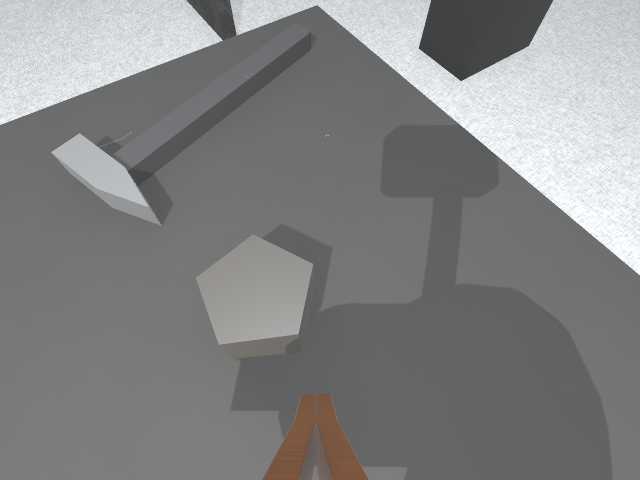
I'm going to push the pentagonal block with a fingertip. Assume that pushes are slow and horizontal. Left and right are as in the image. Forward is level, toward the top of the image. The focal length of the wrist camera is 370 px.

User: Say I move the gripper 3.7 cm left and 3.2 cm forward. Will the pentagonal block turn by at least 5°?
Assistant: Yes
